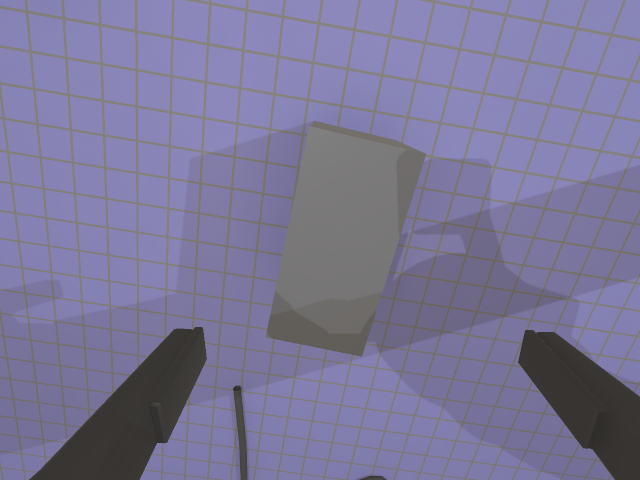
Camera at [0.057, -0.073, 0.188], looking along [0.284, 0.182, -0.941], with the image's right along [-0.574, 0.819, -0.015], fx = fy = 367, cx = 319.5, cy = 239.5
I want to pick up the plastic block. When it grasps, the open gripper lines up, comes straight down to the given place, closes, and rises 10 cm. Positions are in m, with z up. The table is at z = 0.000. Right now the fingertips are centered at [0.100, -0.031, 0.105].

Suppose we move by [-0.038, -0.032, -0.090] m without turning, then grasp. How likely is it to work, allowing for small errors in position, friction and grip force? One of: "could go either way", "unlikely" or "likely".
could go either way
